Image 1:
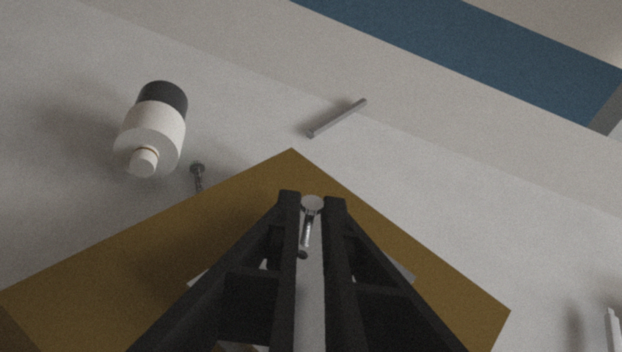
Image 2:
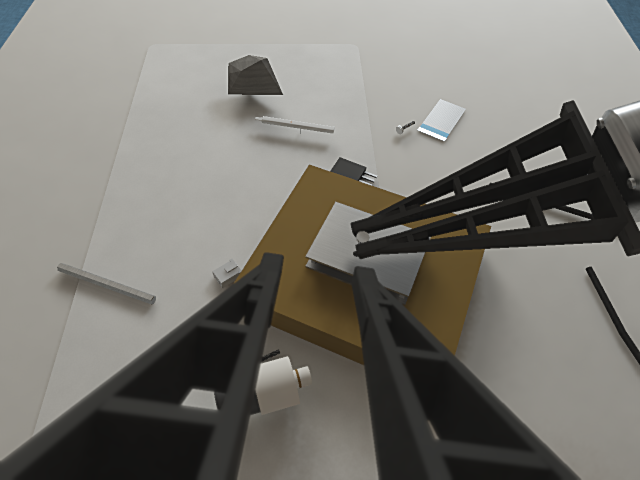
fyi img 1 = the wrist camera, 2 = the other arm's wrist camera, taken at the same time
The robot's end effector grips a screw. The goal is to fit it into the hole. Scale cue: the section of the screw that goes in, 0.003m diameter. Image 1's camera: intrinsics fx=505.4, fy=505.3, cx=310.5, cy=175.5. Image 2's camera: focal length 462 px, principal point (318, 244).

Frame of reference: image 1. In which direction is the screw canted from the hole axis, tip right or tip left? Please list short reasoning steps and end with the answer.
Tip at (304, 243)
10 mm back along its center line: (308, 220)
If it were straight, that would be at (314, 222)
The difference has a component of 5.6 px left
At about 3.27 px/mm, that's 5.6 / 3.27 = 1.7 mm
Its upper end leans asin(1.7 / 10) = 10° that way, so its tip points right
So: Right
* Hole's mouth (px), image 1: (301, 254)
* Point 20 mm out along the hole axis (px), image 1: (322, 211)
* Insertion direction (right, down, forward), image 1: [-0.32, 0.75, 0.58]
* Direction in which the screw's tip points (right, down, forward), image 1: [-0.15, 0.79, 0.60]
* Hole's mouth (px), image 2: (356, 253)
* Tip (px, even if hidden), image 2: (358, 249)
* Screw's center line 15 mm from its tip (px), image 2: (362, 238)
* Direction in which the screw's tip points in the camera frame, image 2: [-0.05, 0.42, 0.91]
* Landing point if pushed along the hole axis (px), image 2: (357, 255)
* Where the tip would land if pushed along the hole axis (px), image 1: (298, 255)

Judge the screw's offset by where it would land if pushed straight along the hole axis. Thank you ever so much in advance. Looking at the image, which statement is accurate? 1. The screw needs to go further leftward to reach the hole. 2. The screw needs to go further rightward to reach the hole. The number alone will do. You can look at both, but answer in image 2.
1

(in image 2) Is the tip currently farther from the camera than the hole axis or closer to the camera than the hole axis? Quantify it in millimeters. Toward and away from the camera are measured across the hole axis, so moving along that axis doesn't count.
Closer, 0.6 mm

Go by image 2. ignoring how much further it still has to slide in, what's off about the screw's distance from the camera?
it's too close
